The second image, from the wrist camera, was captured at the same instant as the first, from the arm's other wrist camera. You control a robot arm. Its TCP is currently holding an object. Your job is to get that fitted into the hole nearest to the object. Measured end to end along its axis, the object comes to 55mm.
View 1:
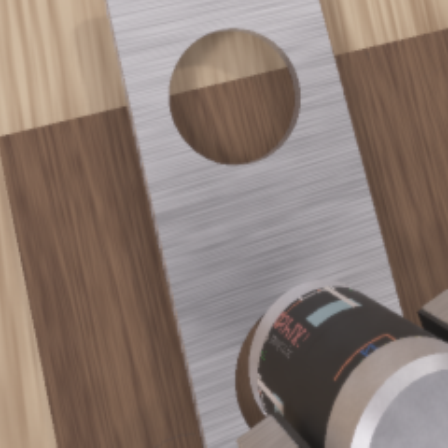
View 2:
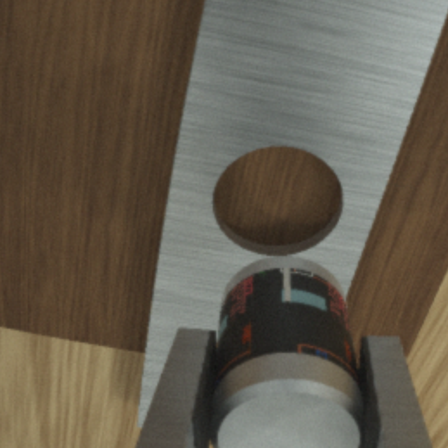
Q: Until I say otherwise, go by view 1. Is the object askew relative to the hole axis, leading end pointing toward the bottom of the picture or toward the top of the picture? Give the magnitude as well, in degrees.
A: 4° up
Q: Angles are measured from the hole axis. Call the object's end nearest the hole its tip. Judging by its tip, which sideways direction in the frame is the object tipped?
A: Left
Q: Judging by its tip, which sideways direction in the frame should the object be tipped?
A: Right
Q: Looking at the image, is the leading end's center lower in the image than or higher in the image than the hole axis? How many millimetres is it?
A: 14.0 mm higher
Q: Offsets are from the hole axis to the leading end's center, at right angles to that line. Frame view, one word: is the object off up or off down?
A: up
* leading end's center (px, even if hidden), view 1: [315, 354]
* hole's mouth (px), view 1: [304, 374]
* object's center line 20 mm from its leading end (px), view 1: [352, 386]
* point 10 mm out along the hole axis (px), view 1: [316, 385]
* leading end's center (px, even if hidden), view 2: [283, 305]
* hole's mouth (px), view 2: [278, 204]
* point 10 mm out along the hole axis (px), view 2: [279, 222]
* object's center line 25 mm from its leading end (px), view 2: [285, 359]
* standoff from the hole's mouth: 30.3 mm
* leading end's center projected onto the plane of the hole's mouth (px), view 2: [279, 244]
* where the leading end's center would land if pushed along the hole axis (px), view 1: [279, 324]
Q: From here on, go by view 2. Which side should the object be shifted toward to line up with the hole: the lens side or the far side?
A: the lens side
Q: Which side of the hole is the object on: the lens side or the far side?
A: the far side
